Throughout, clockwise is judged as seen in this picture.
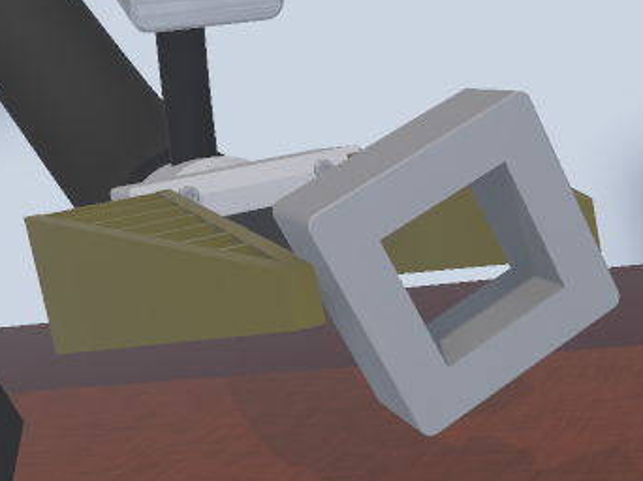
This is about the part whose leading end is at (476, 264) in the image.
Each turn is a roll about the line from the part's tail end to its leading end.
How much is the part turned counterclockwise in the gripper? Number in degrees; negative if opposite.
19.2
